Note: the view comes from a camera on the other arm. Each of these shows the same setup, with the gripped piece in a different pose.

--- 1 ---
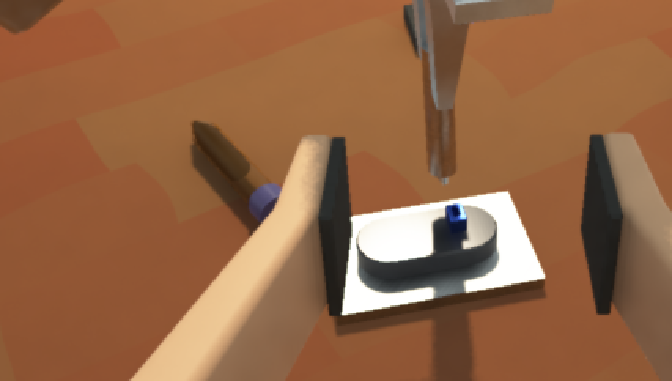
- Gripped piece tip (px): (442, 181)

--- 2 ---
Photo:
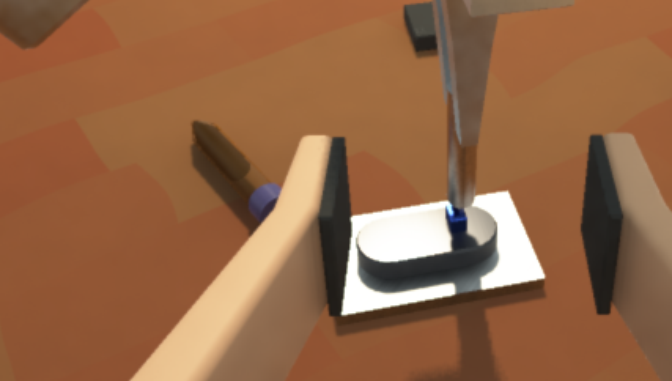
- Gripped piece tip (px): (460, 207)

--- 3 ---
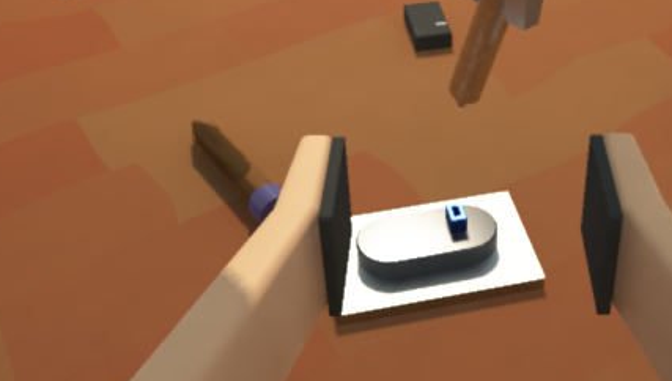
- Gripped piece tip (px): (460, 103)

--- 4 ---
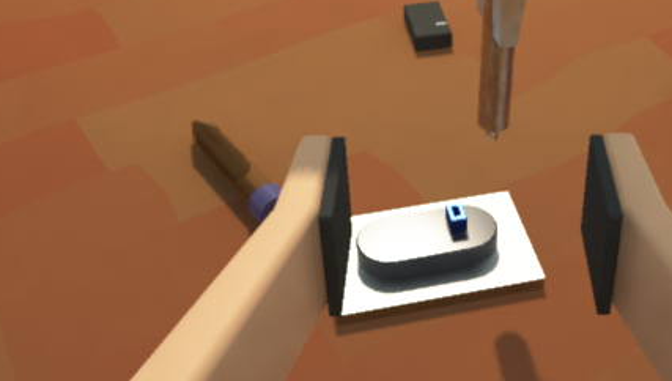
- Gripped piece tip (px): (492, 136)

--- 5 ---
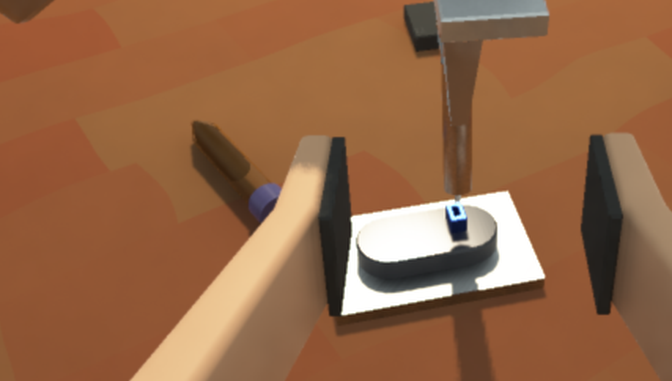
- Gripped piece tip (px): (458, 198)

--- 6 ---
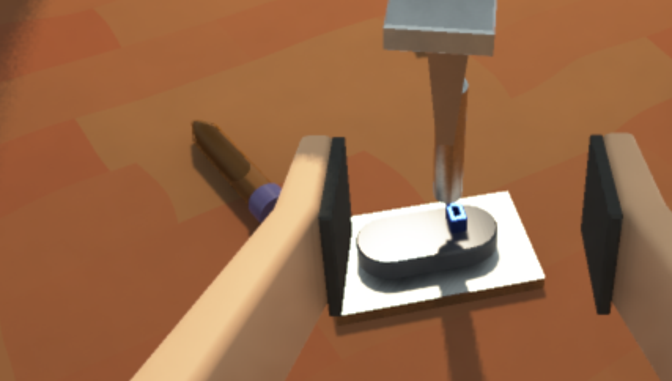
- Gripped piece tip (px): (447, 202)

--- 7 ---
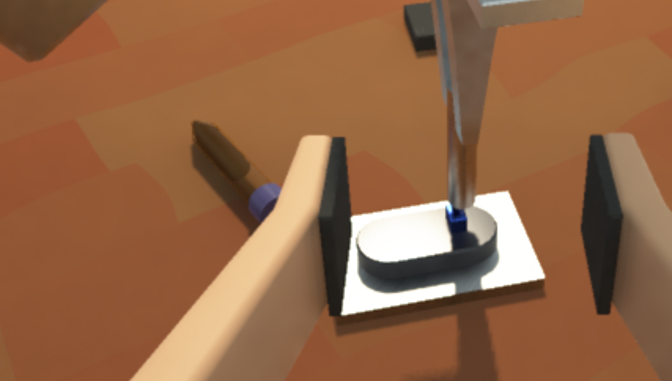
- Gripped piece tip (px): (461, 209)

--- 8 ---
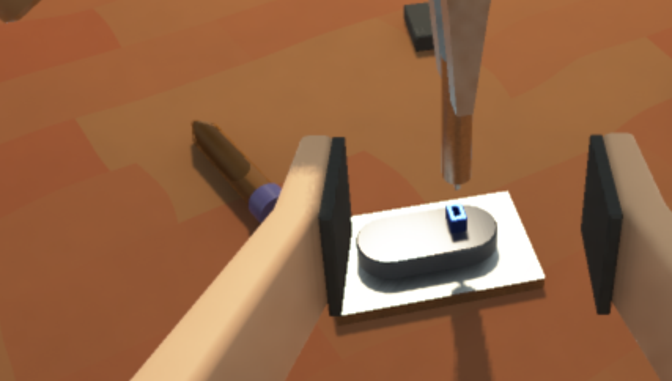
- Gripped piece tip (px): (456, 185)
